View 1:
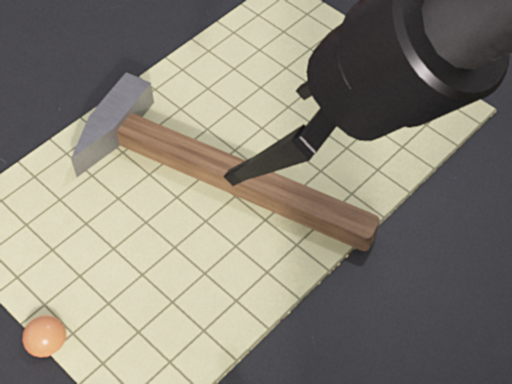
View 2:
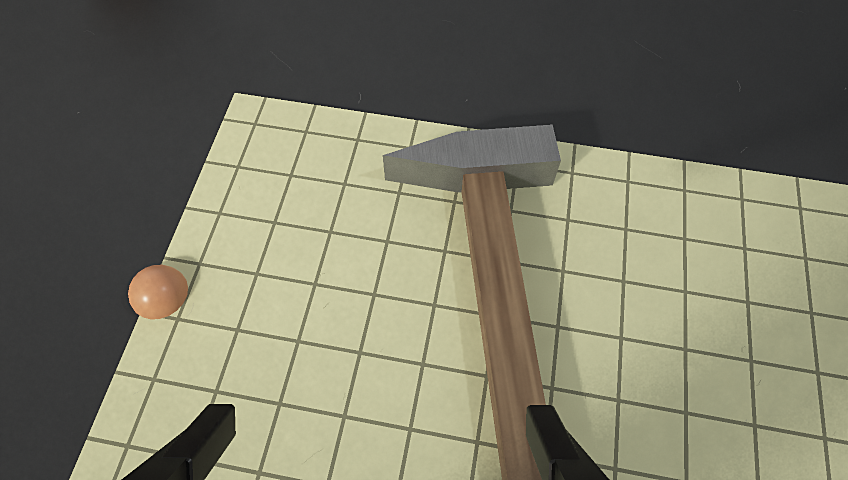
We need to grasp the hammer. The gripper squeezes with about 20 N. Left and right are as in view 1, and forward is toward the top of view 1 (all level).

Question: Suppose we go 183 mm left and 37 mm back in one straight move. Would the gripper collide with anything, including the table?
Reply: No
